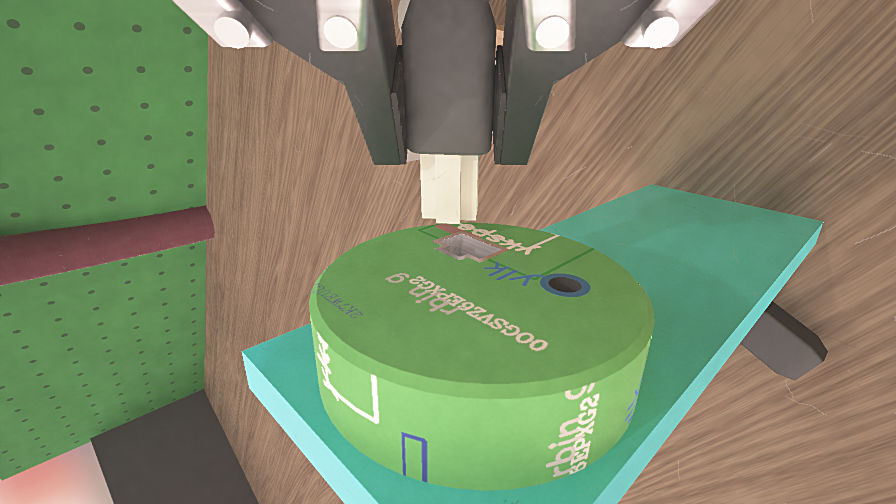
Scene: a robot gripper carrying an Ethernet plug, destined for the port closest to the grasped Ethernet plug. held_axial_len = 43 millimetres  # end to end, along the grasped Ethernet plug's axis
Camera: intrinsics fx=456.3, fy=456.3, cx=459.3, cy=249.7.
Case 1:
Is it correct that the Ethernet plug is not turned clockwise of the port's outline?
Yes
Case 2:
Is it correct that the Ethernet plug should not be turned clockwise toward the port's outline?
No
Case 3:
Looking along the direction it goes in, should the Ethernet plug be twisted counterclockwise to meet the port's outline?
No.
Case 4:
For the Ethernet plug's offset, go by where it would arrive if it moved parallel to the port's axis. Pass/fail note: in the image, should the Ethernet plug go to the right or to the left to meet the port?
To the right
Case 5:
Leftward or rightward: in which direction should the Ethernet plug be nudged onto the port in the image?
Rightward
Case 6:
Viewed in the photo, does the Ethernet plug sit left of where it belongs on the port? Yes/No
Yes
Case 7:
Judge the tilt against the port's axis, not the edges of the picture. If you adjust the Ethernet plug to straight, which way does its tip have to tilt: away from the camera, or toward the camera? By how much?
Toward the camera, 3 degrees
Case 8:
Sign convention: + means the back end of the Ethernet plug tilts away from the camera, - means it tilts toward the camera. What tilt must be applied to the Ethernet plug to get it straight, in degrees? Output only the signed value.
+3
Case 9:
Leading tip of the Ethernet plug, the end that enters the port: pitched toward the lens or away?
Away
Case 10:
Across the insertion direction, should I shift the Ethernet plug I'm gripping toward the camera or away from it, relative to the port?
I should shift it toward the camera.
